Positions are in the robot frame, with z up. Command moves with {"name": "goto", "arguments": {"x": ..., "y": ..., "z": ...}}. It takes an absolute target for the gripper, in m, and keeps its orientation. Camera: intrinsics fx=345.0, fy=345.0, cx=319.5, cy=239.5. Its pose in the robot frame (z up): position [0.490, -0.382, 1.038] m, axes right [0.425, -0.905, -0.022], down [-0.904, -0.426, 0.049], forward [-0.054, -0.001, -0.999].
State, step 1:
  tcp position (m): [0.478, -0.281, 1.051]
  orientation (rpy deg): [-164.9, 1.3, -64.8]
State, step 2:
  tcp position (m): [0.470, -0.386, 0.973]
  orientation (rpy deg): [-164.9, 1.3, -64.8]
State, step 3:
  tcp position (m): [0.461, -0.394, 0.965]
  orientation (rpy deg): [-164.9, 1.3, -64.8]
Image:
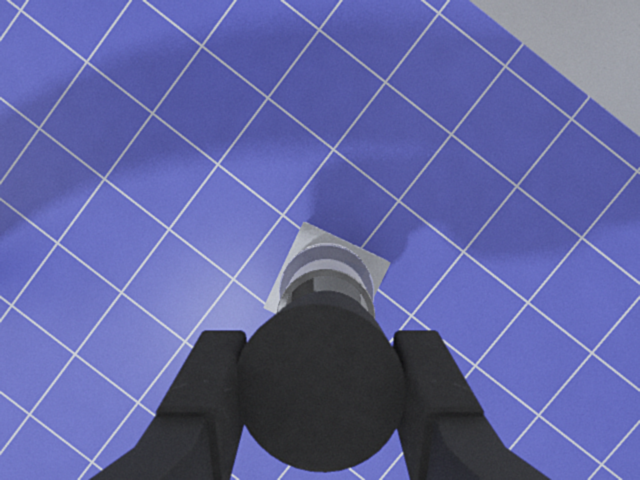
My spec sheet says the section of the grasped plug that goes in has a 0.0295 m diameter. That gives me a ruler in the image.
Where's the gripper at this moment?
[0.461, -0.394, 0.965]

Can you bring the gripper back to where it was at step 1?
{"name": "goto", "arguments": {"x": 0.478, "y": -0.281, "z": 1.051}}

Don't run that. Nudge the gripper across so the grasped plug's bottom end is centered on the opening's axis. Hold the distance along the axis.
{"name": "goto", "arguments": {"x": 0.458, "y": -0.395, "z": 0.965}}
